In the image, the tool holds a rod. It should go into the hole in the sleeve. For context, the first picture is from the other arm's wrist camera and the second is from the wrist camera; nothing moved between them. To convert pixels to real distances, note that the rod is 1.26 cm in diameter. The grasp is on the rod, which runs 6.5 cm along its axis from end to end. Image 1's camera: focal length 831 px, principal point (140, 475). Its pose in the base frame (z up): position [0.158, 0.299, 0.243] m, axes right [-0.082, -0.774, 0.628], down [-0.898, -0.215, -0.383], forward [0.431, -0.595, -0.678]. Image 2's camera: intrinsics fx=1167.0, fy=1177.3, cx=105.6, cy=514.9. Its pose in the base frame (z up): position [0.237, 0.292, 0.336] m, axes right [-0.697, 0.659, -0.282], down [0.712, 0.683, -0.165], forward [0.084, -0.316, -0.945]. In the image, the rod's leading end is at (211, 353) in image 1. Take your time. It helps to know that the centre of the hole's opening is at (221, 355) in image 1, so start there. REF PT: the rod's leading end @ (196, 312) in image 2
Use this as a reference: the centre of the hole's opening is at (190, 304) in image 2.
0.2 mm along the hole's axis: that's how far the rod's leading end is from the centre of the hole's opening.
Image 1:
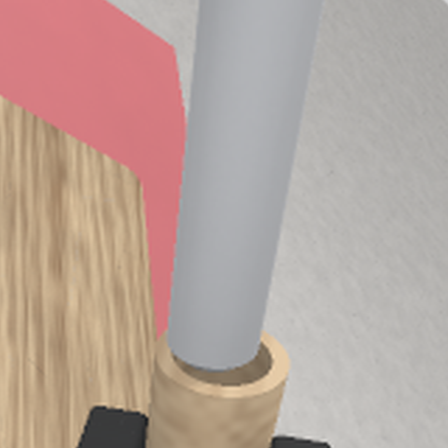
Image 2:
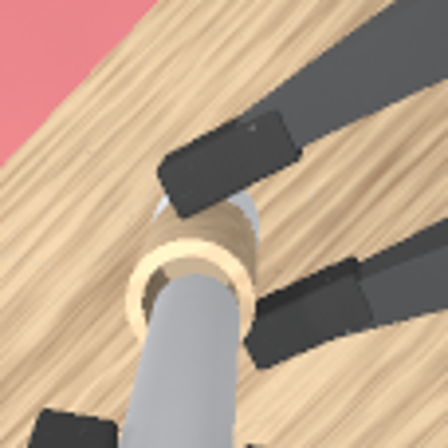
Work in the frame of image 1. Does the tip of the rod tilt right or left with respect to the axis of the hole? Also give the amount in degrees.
1° right

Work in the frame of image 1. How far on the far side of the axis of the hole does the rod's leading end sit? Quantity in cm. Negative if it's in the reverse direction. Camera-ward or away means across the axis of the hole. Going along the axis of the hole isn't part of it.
-0.03
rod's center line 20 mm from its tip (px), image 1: (230, 217)
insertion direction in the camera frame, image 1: [-0.07, 0.72, 0.69]
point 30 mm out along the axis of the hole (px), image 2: (173, 381)
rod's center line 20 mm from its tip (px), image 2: (189, 362)
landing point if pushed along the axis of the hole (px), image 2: (196, 312)
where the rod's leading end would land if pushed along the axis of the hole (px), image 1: (210, 354)

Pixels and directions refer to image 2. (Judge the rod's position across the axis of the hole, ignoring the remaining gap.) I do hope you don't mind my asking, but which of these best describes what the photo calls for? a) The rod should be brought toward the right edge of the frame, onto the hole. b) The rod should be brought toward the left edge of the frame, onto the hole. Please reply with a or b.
b

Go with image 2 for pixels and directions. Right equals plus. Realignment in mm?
-1.2 mm
